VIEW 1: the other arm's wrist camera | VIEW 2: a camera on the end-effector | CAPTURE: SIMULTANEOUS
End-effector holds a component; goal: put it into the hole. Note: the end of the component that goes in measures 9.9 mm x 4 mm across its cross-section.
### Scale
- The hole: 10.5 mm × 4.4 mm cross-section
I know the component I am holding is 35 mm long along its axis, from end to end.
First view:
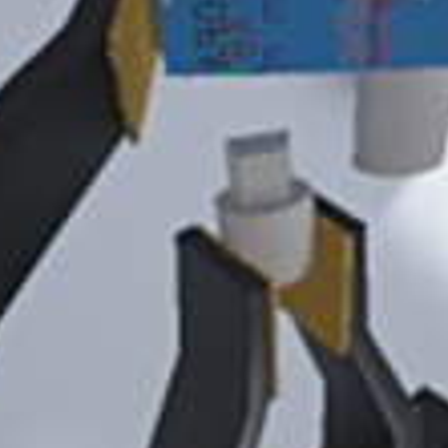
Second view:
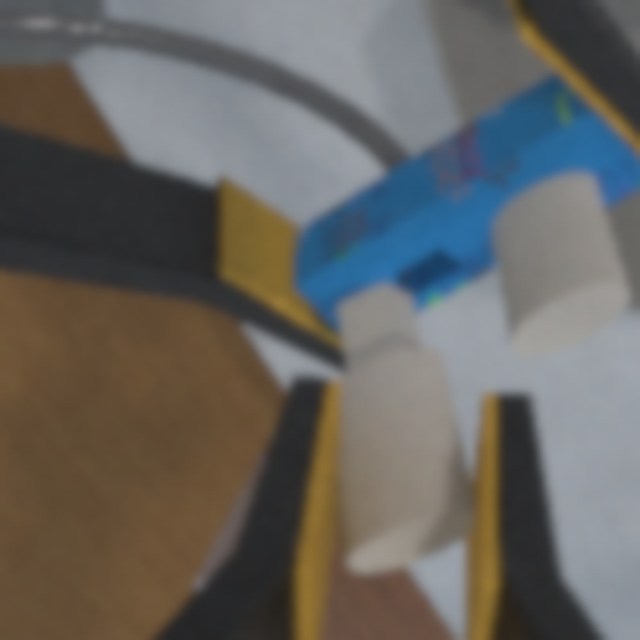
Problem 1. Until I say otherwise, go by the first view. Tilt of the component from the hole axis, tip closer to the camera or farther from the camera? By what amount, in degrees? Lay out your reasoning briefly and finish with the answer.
Tip at [259, 143]
30 mm back along its center line: [267, 253]
If it were straight, that would be at [265, 276]
The difference has a component of 21.6 px farther from the camera
At about 4.56 px/mm, that's 21.6 / 4.56 = 4.7 mm
Its rear end leans asin(4.7 / 30) = 9° that way, so its tip points closer to the camera
So: 9° closer
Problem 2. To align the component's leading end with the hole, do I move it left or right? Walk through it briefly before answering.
Tip at [259, 143], hole at [282, 52]
Gap along the axis ≈ 10.4 mm
Pushed straight in, it lands at [257, 87]
Its miss has a component of 25.5 px left
Scale that way ≈ 7.2 px/mm
Offset = 25.5 / 7.2 = 3.5 mm
So: right
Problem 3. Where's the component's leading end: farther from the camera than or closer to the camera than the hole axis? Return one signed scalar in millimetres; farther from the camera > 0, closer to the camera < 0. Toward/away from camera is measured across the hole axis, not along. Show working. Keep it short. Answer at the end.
The first view: tip at [259, 143], hole at [282, 52]
The second view: tip at [369, 301], hole at [424, 275]
Let g be the gap along the axis, d the offset away from the first view's camera, and s the offset to the right in the first view
s ≈ -3.5 mm
In the first view it looks 13.0 mm out along the axis: 0.8 g - 0.6 d - 0.01 s = 13.0
In the second view it looks 2.6 mm out along the axis: 0.61 g + 0.67 d - 0.42 s = 2.6
Solving: g = 10.4 mm, d = -7.8 mm
So: -7.8
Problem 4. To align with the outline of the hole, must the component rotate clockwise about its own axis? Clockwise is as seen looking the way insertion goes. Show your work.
Across its tip, its midline runs from [227, 148] to [291, 138]
Matched to the hole, that would run from [227, 145] to [291, 142]
So it's rolled about 9° clockwise
So: no
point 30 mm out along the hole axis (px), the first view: [284, 199]
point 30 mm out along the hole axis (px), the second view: [439, 436]
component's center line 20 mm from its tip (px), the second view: [391, 428]
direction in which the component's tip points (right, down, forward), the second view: [-0.19, -0.80, 0.57]
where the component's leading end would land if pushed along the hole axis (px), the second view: [367, 251]
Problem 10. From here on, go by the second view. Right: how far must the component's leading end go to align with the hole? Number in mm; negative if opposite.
7.3
